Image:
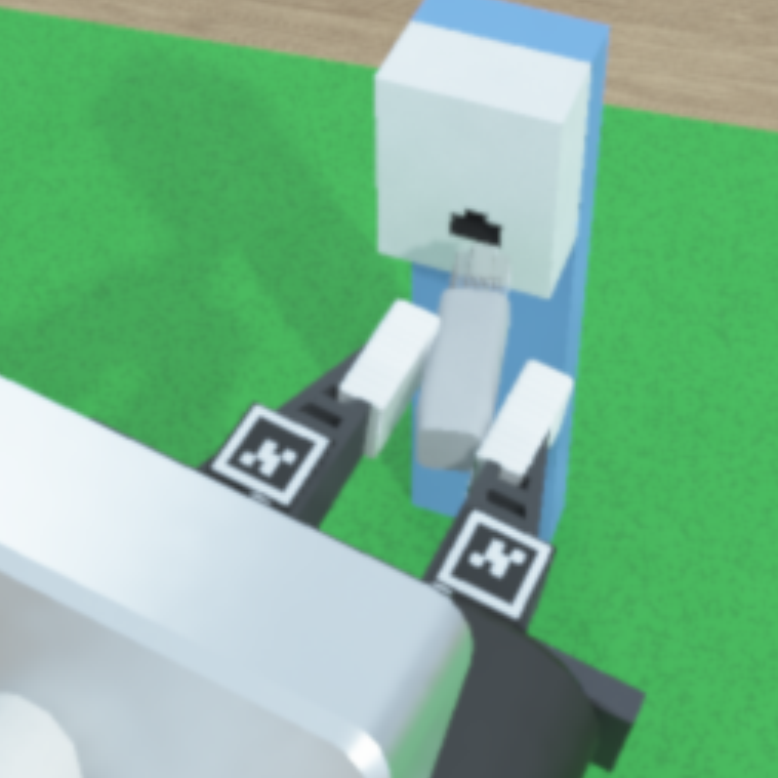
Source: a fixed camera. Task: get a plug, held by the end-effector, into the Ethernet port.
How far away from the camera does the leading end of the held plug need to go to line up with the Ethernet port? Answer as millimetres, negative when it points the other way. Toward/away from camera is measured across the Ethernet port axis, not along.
2.6
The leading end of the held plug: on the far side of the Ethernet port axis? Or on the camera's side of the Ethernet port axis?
Camera's side
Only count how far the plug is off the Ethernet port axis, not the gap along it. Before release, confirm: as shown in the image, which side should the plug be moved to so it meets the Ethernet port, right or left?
Left
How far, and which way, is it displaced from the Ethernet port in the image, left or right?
4.9 mm right
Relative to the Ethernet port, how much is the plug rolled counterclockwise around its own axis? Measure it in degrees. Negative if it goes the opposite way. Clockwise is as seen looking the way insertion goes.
2
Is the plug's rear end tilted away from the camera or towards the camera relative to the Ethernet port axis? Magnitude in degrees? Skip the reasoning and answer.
8° towards
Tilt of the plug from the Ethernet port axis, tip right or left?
Left
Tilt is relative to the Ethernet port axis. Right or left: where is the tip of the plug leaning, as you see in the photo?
left
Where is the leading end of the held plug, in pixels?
(484, 263)
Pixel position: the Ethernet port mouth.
(475, 230)
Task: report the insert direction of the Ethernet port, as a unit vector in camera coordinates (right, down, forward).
[0.32, -0.59, 0.75]
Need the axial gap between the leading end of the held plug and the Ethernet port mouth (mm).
9.8
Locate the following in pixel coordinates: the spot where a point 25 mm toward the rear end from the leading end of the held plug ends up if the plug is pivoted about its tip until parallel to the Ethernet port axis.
(443, 346)
